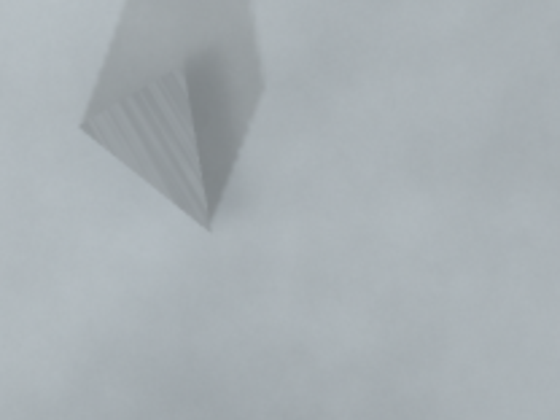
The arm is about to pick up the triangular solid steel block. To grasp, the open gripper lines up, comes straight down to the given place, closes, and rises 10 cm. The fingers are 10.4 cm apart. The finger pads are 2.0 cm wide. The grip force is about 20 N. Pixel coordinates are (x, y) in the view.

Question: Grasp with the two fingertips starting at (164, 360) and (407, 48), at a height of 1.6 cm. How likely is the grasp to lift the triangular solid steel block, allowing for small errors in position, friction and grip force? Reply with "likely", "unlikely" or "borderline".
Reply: borderline
